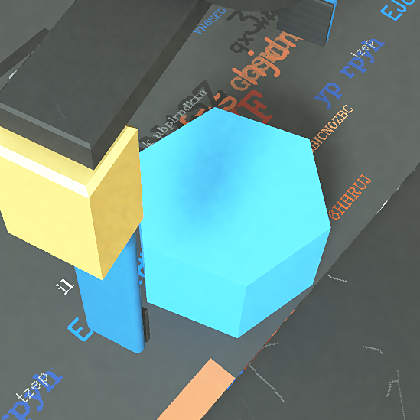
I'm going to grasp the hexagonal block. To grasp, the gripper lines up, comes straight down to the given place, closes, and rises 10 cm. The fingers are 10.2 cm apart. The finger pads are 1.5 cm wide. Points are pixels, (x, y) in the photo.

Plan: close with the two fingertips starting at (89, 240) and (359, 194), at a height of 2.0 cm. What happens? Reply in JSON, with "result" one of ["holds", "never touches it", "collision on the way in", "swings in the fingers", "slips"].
{"result": "holds"}
